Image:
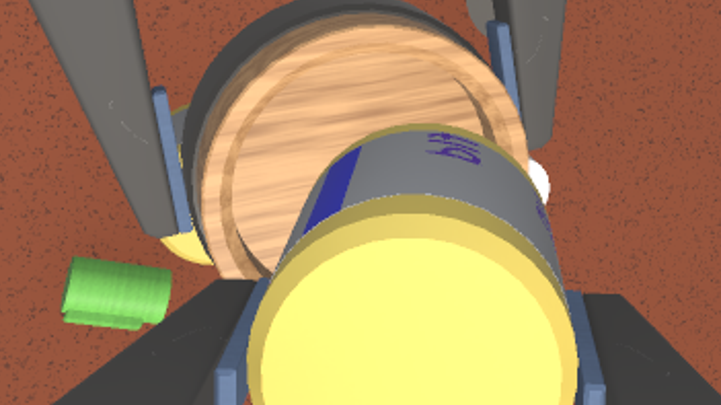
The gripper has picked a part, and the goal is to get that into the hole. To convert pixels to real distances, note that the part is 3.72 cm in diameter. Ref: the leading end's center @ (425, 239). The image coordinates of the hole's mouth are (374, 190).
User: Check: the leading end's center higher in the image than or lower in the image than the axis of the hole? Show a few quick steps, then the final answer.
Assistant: Leading end at (425, 239), hole at (374, 190)
Gap along the axis ≈ 15.4 mm
Pushed straight in, it lands at (398, 202)
Its miss has a component of 14.9 px down in the image
Scale that way ≈ 5.82 px/mm
Offset = 14.9 / 5.82 = 2.6 mm
Answer: Lower
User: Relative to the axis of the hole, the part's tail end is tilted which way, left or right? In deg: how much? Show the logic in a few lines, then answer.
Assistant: Leading end at (425, 239)
30 mm back along its center line: (415, 334)
If it were straight, that would be at (496, 336)
The difference has a component of 77.3 px left
At about 7.95 px/mm, that's 77.3 / 7.95 = 9.7 mm
Its tail end leans asin(9.7 / 30) = 19° that way, so its leading end points right
Answer: 19° left
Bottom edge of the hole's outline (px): (376, 317)
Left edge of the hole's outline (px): (233, 207)
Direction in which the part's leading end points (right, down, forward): [0.01, -0.18, 0.98]
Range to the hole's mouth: 16.8 cm
